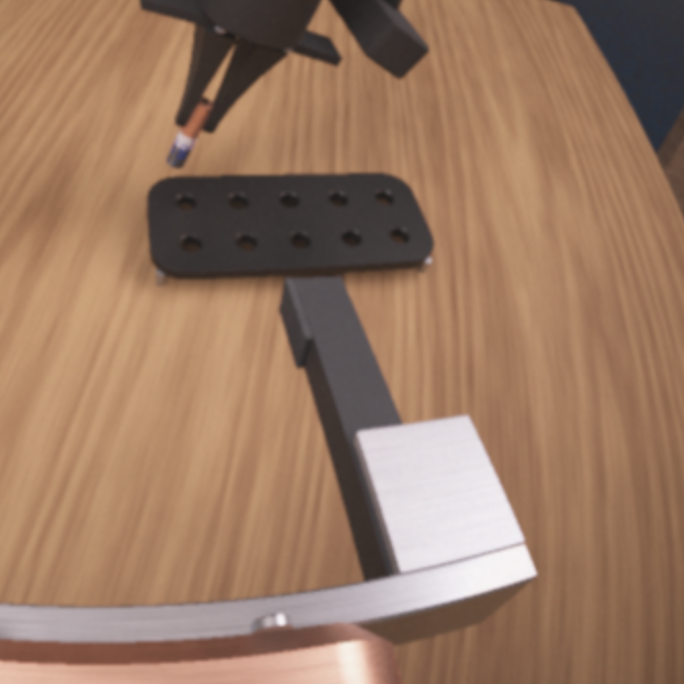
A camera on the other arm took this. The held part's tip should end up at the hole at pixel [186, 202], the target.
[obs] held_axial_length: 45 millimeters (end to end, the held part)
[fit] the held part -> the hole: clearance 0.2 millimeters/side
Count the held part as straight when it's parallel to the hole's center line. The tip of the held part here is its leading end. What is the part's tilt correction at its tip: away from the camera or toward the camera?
The tip needs 4° away from the camera.
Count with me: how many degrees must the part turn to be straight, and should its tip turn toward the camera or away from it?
4 degrees, away from the camera.
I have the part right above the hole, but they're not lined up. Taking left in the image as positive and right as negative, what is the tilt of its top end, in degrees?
-18°
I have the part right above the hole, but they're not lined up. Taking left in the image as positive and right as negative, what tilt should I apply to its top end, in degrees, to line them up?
18°
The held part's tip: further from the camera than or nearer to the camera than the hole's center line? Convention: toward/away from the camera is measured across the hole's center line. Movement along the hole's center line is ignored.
further
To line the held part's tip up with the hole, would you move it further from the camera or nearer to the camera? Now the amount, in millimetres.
14.9 mm nearer
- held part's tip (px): (174, 163)
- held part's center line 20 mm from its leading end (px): (187, 136)
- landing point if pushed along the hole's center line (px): (173, 182)
